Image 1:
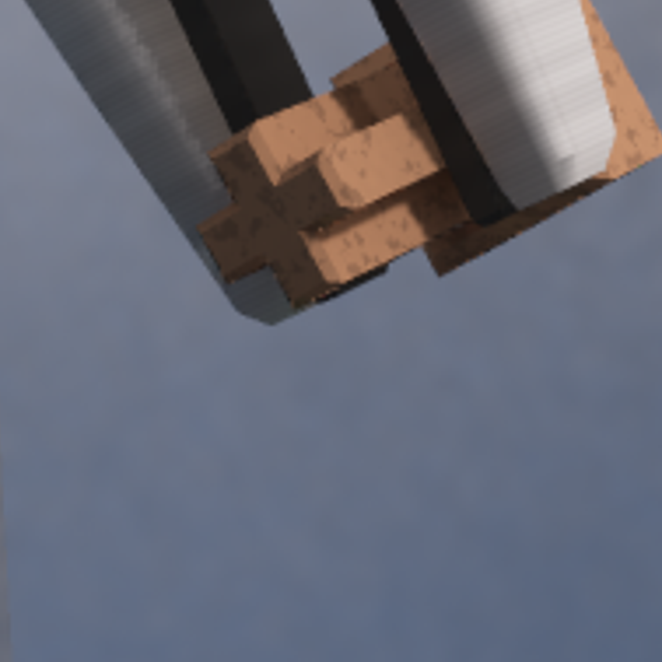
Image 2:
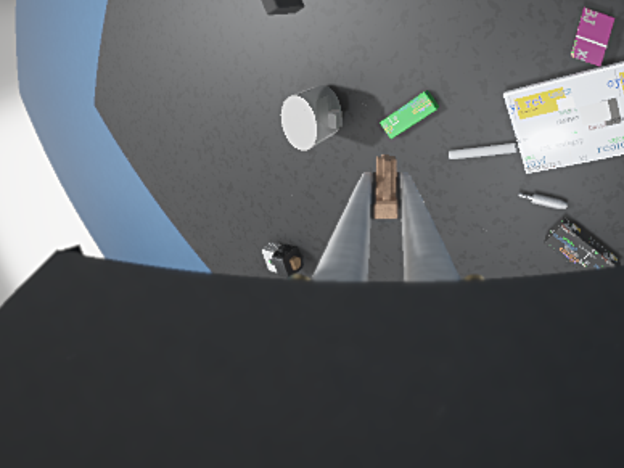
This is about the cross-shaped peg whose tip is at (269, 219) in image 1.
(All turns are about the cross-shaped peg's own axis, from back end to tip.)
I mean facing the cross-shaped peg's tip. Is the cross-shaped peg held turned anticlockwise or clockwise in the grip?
Anticlockwise
